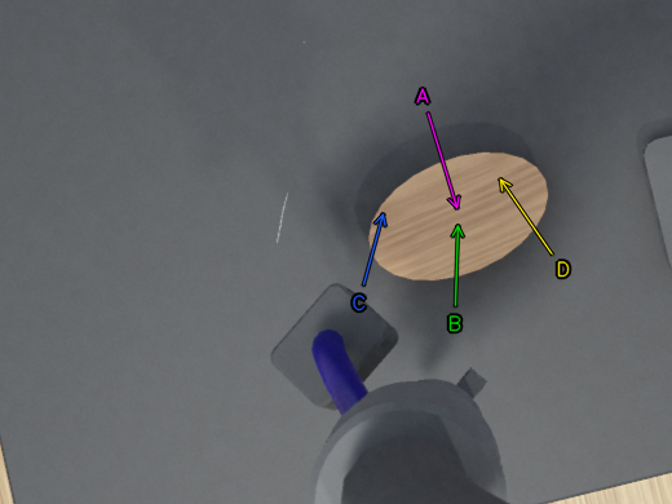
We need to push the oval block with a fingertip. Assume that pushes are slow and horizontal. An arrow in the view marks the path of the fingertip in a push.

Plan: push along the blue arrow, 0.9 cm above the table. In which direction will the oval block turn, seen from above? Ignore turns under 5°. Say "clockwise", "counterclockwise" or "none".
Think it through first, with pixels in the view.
The push goes from [363, 285] to [382, 214].
In the view, it goes mostly up.
The center of mass is at [458, 216].
The push's line passes left of the center of mass.
Pushing up, left of the center of mass, turns it clockwise.
Answer: clockwise
